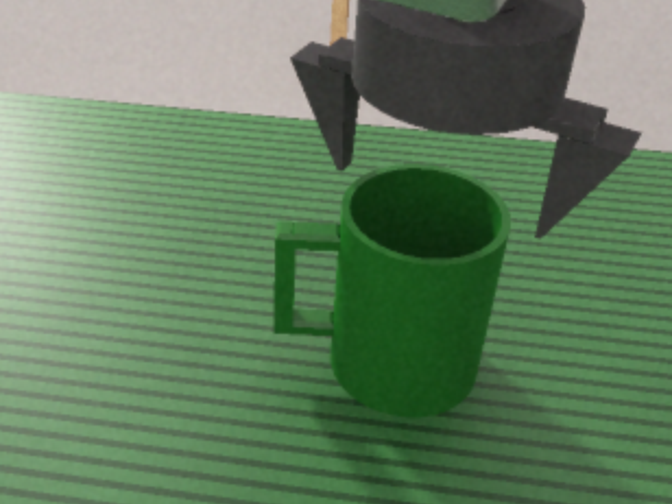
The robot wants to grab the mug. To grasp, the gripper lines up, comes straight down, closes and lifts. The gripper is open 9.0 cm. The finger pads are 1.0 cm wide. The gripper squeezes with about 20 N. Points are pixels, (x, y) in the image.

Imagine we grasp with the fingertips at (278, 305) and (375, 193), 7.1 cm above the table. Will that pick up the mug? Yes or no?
Yes
